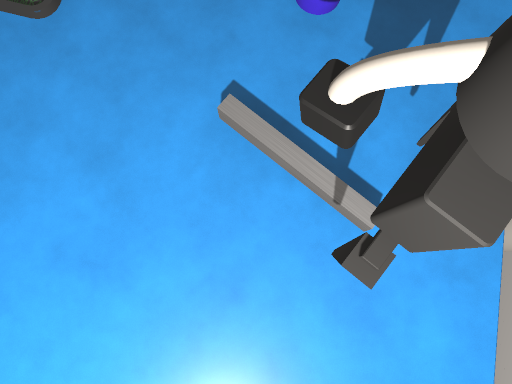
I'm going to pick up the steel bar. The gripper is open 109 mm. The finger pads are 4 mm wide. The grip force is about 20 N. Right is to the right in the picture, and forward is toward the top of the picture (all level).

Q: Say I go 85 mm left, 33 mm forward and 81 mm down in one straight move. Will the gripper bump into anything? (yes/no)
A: yes
